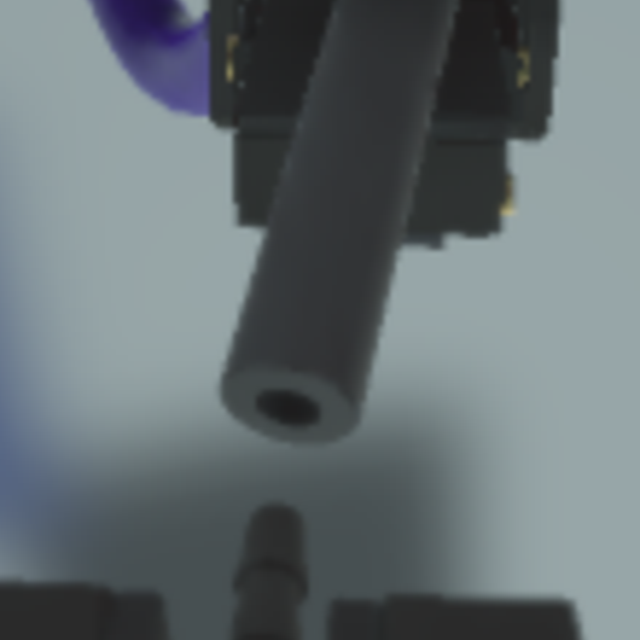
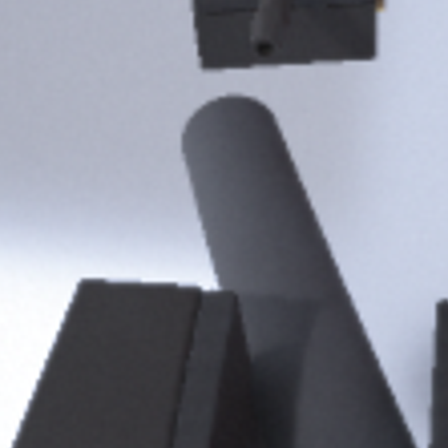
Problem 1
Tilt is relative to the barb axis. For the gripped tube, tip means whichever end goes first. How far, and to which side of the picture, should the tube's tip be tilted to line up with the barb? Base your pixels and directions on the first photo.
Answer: 7° to the right
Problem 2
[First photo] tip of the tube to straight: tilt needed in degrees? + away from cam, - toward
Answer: -22°
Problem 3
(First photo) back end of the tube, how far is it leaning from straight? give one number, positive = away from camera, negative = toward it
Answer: -22°
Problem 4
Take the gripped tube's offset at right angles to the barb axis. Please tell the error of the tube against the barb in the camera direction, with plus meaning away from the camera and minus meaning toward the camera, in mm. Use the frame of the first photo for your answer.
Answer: +1.6 mm
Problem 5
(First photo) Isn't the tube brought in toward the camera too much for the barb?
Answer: No
